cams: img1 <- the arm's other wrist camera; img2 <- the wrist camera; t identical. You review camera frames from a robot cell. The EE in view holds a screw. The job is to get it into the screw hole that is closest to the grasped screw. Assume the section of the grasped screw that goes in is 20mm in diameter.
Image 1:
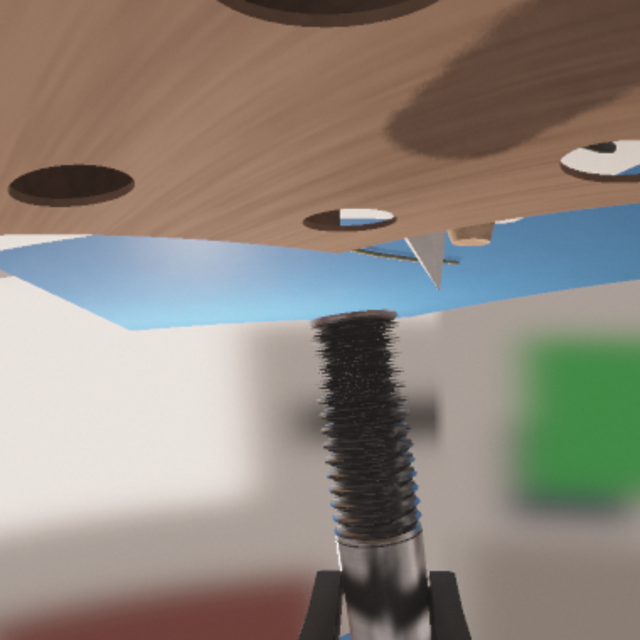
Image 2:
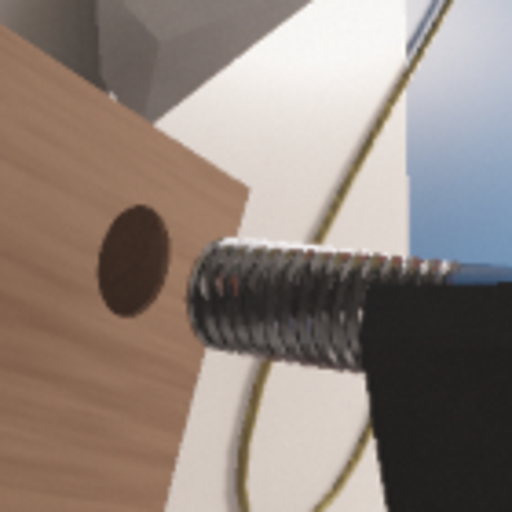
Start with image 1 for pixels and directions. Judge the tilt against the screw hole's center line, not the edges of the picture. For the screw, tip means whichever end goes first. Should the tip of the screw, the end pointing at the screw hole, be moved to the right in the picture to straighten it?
Yes
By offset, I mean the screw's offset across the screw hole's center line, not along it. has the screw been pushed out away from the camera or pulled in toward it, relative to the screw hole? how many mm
pulled in toward the camera, 3.5 mm
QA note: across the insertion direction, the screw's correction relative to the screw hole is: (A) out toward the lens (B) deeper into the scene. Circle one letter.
B
